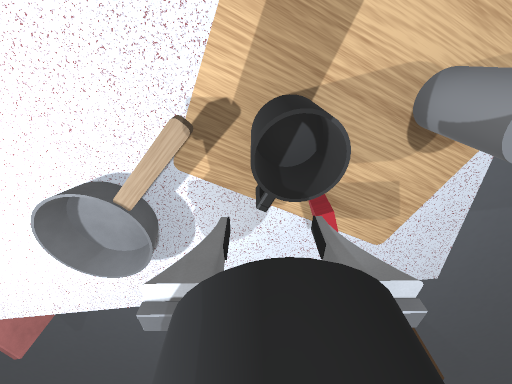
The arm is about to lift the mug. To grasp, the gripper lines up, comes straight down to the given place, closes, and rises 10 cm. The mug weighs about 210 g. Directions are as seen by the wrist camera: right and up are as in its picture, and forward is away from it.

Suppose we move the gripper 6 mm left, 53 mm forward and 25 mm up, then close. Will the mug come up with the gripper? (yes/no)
no

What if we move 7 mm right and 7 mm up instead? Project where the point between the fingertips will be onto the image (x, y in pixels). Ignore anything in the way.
(281, 210)

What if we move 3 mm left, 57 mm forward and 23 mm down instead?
(263, 240)
